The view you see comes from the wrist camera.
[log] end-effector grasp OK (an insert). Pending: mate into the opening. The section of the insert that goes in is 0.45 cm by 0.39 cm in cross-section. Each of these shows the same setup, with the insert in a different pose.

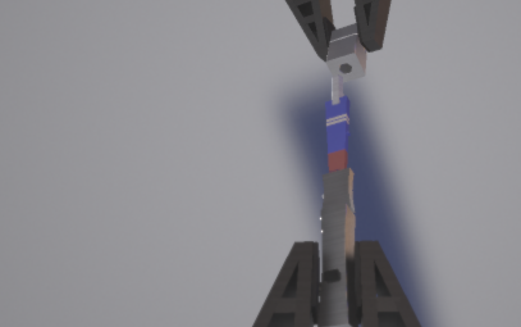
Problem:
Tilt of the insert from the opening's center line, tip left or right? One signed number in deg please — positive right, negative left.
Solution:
-6
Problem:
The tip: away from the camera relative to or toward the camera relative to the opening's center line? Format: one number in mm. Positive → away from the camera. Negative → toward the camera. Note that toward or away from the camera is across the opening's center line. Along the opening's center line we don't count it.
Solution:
-2

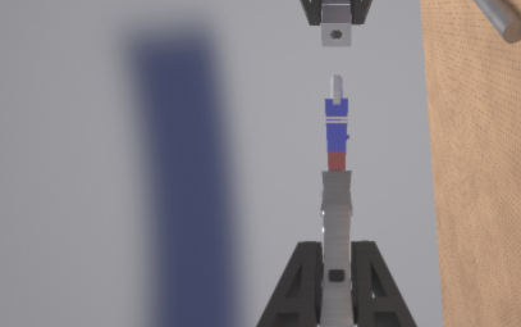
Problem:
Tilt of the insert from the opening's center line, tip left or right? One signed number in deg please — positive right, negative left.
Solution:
0
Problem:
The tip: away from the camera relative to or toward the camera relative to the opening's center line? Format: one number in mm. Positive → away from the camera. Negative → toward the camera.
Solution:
0

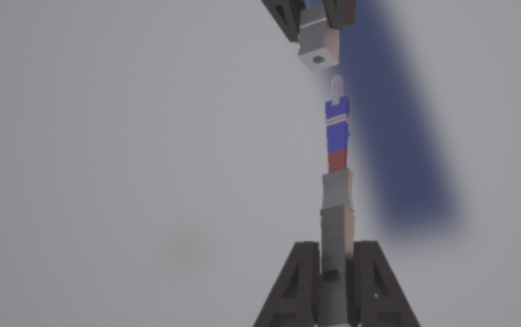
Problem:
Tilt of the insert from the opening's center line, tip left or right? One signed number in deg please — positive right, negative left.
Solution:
0
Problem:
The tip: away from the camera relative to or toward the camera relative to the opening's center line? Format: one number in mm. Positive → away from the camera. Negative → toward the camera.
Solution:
-4

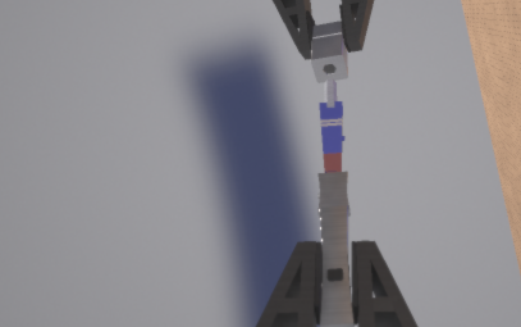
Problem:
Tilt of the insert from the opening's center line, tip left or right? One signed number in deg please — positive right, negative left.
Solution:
-2
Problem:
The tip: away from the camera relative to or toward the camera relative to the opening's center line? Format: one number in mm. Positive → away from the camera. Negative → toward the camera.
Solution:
1

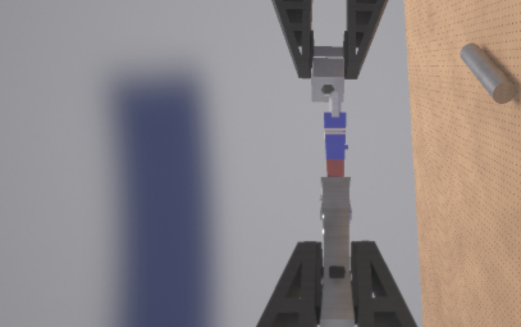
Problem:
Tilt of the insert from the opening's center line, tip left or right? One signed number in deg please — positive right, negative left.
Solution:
0
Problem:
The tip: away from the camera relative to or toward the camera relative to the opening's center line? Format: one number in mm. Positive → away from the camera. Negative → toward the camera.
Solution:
2
